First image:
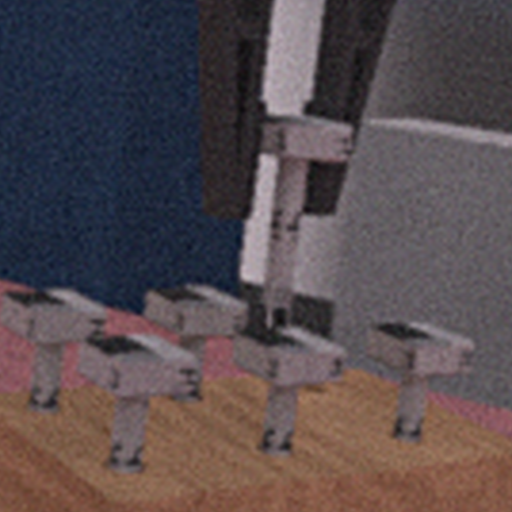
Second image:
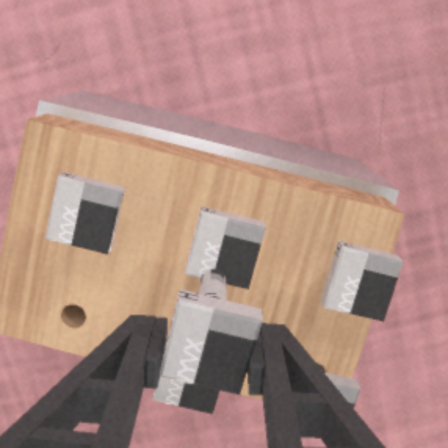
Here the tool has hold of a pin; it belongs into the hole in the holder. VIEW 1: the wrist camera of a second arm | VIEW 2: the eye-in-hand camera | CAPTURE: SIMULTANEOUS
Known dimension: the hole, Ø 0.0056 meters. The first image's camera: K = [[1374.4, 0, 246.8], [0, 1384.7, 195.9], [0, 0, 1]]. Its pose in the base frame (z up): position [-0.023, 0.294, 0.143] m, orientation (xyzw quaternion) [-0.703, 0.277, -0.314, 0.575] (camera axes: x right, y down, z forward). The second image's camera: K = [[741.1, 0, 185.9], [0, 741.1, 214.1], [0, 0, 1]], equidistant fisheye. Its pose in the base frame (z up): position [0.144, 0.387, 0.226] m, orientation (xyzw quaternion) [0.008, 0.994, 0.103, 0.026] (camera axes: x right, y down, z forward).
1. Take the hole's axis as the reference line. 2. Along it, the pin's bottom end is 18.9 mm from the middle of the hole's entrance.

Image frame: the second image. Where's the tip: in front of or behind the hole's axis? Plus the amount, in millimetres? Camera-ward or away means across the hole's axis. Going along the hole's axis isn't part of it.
In front, 24.4 mm
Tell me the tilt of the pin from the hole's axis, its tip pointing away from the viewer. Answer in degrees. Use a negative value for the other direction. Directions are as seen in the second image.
-1
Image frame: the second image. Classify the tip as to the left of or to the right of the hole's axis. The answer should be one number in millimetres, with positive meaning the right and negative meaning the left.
+24.3
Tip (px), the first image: (273, 323)
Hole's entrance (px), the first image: (310, 387)
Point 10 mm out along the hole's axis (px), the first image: (317, 335)
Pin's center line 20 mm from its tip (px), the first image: (288, 200)
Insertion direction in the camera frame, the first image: [-0.12, 0.98, 0.14]
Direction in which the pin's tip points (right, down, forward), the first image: [-0.11, 0.99, 0.13]
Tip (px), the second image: (213, 280)
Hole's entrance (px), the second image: (73, 316)
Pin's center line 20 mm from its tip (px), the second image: (211, 318)
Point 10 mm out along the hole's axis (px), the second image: (63, 333)
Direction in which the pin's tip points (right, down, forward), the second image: [0.05, -0.22, 0.97]
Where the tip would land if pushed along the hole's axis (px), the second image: (214, 254)
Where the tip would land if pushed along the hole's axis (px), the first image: (259, 437)
